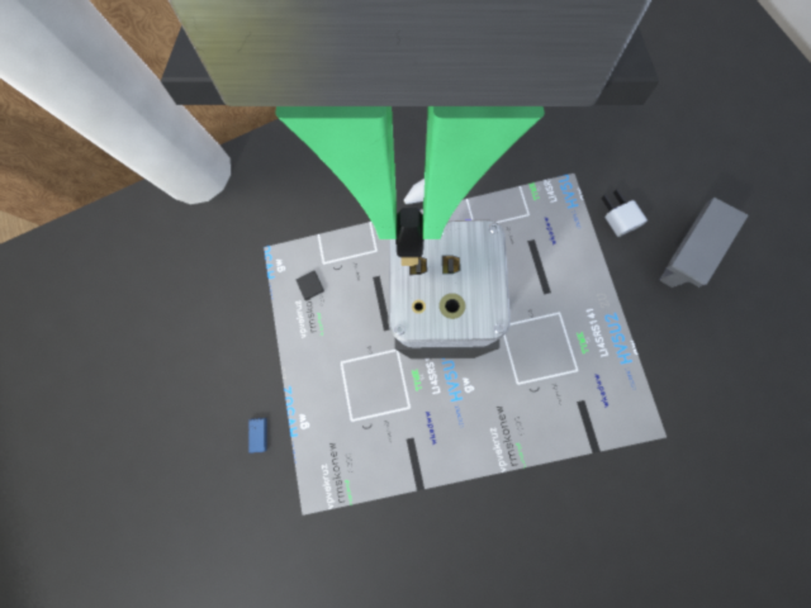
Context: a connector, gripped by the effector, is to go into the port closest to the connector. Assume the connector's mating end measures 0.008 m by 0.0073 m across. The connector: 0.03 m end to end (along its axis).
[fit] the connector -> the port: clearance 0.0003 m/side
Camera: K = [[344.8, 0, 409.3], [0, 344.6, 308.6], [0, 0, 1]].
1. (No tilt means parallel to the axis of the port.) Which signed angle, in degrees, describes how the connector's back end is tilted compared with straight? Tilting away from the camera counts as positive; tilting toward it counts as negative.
+10°
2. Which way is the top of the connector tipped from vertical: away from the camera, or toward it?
away
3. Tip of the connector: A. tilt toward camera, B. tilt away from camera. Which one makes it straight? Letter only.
B
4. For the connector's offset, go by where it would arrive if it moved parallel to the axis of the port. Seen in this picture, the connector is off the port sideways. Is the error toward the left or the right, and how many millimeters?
Toward the left, 3.2 mm
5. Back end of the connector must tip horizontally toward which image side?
Left
